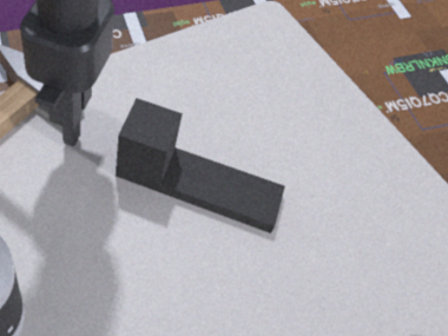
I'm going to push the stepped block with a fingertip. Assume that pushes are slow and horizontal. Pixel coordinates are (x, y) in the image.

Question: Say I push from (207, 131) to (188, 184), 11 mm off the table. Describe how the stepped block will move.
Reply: It slides, and turns clockwise by about 35° (seen from above).
